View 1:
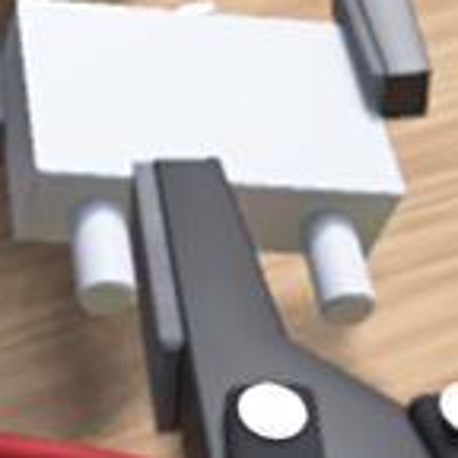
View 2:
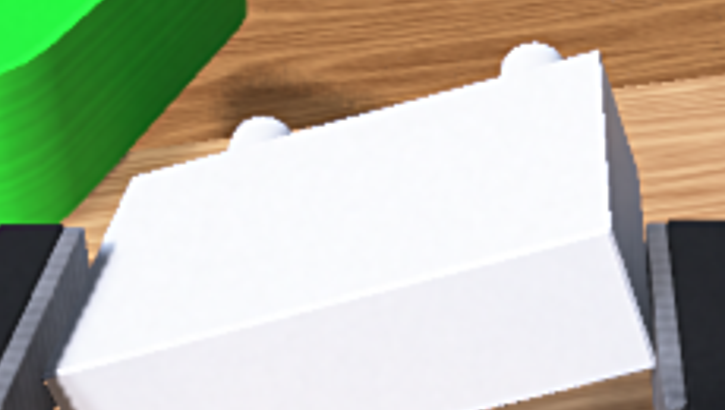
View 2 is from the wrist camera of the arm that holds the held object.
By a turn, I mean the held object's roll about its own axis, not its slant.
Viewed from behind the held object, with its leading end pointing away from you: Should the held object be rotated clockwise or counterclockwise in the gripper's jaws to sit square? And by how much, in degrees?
clockwise, 16.6°
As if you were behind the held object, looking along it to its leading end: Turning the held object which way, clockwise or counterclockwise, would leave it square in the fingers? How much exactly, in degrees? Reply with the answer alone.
clockwise, 16.6°
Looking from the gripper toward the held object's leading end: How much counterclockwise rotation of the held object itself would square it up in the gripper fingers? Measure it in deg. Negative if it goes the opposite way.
-16.6
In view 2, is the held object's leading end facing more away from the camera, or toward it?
away
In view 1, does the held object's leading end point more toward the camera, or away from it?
toward
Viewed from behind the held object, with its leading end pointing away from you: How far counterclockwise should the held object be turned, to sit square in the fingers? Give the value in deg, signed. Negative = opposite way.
-16.6
